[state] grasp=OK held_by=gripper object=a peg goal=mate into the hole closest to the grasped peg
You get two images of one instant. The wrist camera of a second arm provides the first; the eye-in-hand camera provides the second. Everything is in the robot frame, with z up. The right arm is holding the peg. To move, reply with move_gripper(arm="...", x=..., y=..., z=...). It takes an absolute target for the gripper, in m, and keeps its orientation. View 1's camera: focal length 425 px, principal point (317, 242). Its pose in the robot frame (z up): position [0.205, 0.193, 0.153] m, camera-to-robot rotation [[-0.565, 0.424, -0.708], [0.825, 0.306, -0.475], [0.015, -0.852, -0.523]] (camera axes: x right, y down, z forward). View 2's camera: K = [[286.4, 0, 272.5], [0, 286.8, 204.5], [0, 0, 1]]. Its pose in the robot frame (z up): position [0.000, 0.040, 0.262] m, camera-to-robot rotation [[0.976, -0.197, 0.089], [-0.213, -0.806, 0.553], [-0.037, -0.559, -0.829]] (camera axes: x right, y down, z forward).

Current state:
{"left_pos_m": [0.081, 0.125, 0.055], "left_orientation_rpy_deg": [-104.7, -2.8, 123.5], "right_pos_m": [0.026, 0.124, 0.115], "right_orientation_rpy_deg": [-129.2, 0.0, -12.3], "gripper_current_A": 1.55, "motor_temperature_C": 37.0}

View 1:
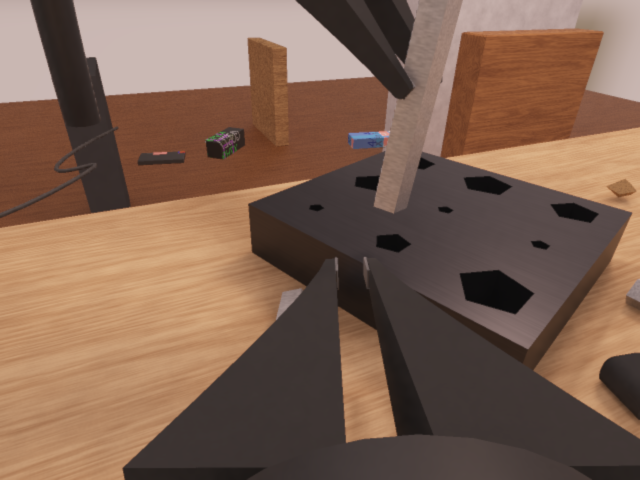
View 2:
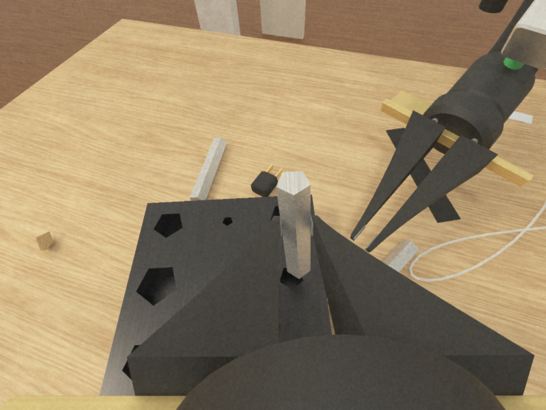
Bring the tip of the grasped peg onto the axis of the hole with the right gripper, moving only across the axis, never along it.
move_gripper(arm="right", x=0.021, y=0.126, z=0.115)
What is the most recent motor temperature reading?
37.0 C
